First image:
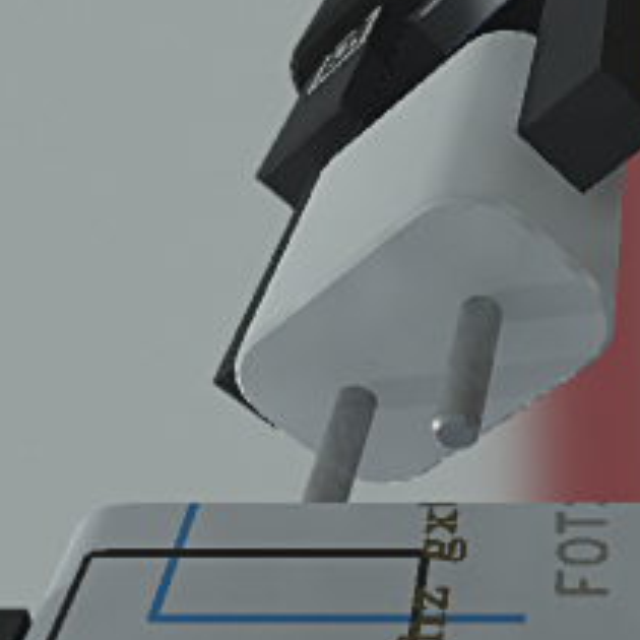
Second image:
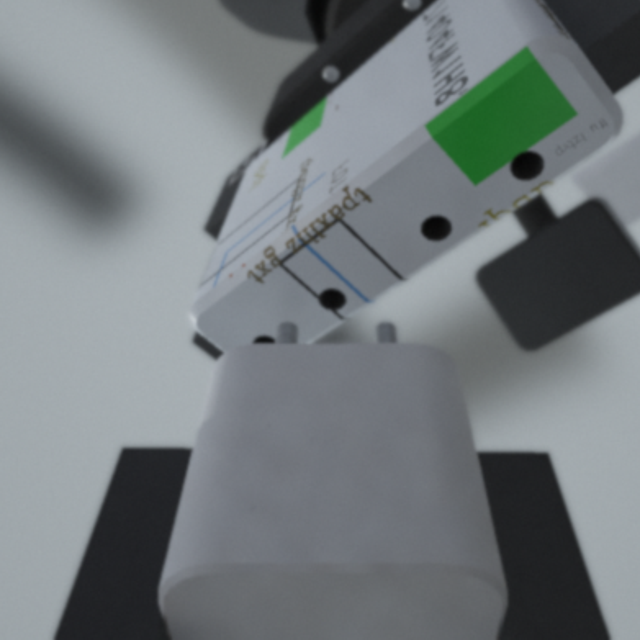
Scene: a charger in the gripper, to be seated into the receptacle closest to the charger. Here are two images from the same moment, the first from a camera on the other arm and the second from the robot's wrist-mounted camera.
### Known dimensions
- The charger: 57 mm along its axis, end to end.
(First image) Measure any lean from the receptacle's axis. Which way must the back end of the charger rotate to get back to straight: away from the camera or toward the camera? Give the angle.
Away from the camera, 2°
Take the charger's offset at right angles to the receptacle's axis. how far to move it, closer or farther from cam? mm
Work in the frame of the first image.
farther, 5.7 mm
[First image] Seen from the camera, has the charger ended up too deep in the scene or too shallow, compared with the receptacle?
Too shallow
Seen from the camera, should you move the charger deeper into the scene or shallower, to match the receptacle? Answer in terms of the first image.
Deeper
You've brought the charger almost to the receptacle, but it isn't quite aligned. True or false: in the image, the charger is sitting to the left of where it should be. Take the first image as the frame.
False
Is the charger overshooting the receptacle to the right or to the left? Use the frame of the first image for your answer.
right
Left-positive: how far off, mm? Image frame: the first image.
-6.2 mm
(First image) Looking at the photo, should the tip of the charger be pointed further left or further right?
It should be pointed further right.
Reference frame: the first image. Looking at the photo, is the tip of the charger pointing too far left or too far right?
It's pointing too far left.
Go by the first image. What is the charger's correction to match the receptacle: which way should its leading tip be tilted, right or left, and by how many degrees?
Right, 3 degrees
